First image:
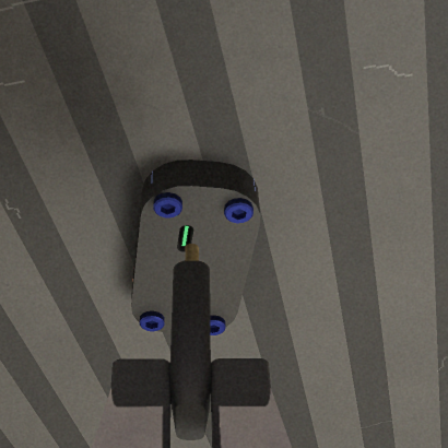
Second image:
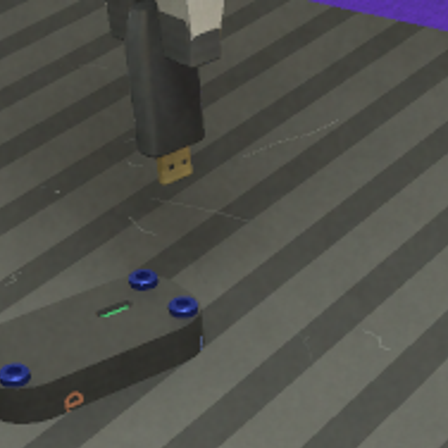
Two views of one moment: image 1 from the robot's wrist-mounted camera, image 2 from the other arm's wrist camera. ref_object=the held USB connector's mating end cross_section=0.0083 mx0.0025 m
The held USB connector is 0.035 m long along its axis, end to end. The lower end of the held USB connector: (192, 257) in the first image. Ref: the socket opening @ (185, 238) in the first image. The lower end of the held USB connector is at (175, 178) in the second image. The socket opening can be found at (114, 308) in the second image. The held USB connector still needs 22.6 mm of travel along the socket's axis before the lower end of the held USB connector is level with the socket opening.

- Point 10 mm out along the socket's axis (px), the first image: (185, 273)
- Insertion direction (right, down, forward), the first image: [0.01, -0.69, 0.72]
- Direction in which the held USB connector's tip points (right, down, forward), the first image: [0.03, -0.68, 0.73]
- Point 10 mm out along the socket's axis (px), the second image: (107, 265)
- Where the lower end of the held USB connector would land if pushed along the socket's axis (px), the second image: (186, 277)
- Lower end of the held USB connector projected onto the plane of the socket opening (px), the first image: (190, 175)
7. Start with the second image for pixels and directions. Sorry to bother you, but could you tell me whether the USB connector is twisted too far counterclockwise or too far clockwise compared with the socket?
Counterclockwise
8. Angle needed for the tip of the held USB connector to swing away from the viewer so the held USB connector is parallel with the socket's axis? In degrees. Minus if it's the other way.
1.3
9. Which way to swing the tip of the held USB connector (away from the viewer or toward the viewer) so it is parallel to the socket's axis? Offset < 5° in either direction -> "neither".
neither
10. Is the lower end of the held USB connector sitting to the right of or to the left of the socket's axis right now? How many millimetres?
Right, 16.4 mm
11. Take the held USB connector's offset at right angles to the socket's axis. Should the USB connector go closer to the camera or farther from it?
Closer
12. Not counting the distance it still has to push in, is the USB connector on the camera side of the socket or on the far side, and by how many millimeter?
On the far side, 10.6 mm.
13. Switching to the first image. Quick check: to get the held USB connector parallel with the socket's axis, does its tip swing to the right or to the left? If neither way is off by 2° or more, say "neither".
neither
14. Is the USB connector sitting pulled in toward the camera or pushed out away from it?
Pulled in toward the camera, 19.5 mm.
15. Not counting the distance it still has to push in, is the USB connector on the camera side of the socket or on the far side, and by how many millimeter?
On the camera side, 19.5 mm.
